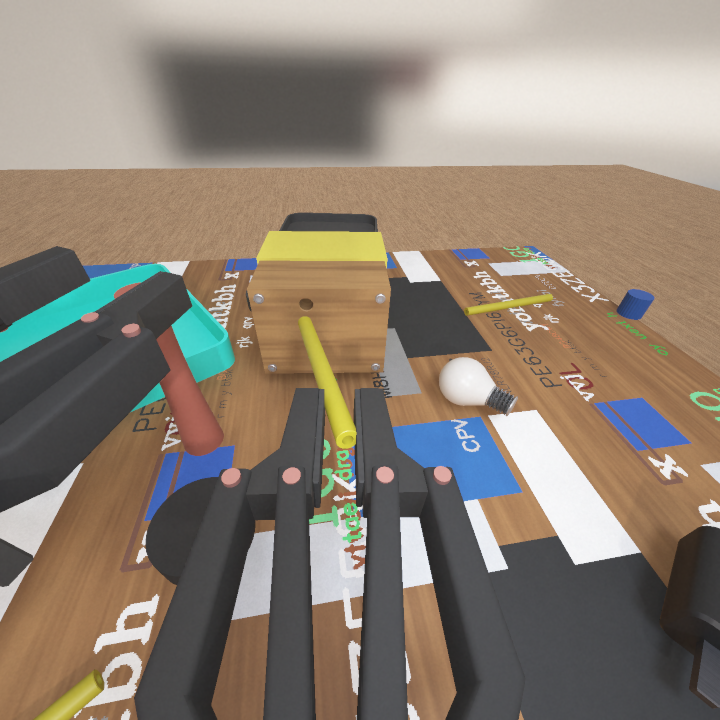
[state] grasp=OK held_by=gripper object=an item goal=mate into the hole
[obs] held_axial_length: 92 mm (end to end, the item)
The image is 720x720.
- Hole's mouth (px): [306, 304]
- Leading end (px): [304, 322]
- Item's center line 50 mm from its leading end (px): [322, 370]
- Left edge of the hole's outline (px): [299, 303]
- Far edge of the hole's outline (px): [305, 310]
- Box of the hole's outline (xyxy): [299, 299, 312, 310]
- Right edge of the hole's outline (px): [312, 306]
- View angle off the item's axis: 24°
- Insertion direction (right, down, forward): [-0.04, -0.65, 0.76]
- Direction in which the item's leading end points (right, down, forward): [-0.28, -0.48, 0.83]
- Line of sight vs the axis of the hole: 32°
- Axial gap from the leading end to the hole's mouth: 13.6 mm
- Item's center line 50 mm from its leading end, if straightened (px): [294, 390]
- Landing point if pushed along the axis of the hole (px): [306, 308]
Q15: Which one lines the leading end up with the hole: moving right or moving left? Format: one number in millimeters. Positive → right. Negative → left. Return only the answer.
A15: -0.7
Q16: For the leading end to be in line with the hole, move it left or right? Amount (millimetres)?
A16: Left, 0.7 mm
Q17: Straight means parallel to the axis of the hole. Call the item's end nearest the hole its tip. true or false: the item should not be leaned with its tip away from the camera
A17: true
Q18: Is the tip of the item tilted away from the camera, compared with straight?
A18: Yes
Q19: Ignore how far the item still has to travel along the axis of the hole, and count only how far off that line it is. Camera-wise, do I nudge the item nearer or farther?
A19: nearer
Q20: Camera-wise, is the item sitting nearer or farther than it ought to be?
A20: farther
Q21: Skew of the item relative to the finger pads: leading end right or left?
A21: Left
